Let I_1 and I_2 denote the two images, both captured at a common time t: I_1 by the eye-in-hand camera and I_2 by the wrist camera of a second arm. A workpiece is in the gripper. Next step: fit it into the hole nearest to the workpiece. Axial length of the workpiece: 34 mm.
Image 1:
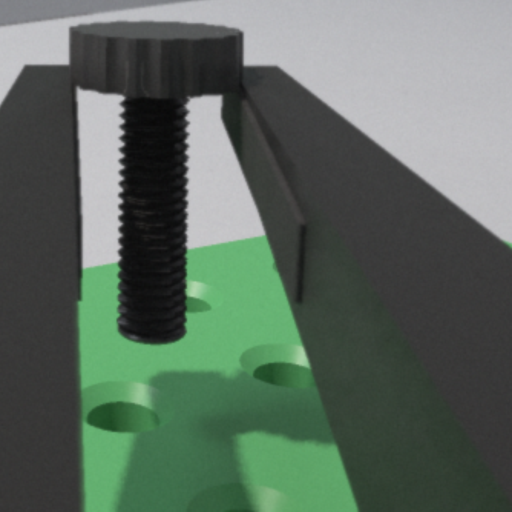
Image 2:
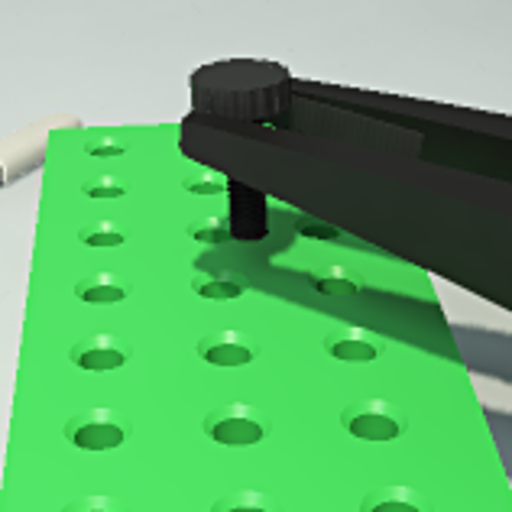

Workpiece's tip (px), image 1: [151, 332]
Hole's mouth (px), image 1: [123, 405]
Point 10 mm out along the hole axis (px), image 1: [124, 323]
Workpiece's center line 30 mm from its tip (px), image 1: [154, 64]
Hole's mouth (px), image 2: [220, 284]
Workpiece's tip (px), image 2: [249, 233]
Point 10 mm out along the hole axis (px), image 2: [219, 241]
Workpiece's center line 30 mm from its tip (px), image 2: [241, 93]
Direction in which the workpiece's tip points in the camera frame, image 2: [0.14, 0.83, 0.54]
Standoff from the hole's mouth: 11 mm
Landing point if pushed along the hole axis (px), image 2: [249, 283]
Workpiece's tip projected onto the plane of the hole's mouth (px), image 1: [150, 429]

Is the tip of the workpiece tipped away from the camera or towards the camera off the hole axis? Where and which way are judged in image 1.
Towards

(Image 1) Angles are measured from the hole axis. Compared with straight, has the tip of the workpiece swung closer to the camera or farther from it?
closer

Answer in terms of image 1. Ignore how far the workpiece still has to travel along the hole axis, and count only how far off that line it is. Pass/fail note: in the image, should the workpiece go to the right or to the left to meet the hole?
To the left

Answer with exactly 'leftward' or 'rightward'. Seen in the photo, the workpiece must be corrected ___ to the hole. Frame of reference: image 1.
leftward

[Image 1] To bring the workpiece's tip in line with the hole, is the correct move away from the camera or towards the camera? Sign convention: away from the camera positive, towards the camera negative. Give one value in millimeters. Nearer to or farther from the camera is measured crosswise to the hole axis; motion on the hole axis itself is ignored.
5

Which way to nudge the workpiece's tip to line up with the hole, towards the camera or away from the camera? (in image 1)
Away

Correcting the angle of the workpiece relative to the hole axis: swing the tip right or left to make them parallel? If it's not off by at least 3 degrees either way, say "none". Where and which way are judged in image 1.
none

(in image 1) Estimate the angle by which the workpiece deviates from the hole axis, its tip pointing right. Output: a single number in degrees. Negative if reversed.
0
